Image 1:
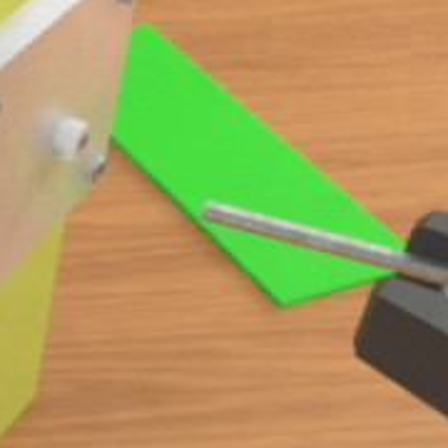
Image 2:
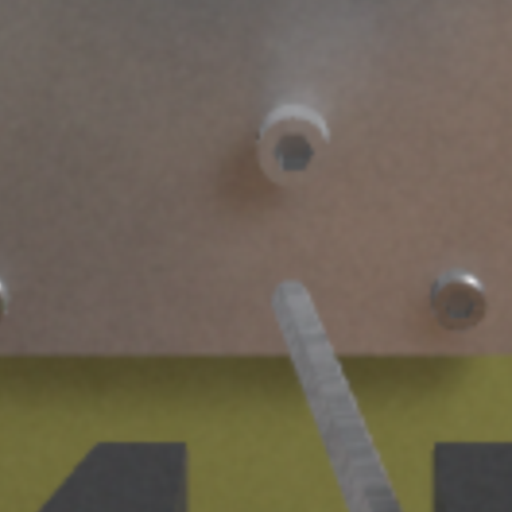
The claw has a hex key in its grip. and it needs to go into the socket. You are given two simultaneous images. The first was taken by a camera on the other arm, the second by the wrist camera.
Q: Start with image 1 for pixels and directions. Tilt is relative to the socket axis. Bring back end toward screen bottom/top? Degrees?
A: Toward screen bottom, 5.9°

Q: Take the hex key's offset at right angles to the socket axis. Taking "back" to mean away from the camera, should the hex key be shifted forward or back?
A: forward

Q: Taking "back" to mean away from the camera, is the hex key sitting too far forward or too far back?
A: too far back

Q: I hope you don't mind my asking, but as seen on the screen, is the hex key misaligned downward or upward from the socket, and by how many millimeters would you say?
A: Downward, 3.1 mm

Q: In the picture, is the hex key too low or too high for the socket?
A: It's too low in the picture.

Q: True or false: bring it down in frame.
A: False

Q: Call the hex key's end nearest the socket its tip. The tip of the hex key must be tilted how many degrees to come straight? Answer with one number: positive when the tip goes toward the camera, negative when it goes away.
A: -9.6°

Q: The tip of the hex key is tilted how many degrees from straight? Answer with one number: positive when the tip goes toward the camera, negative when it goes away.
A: +9.6°
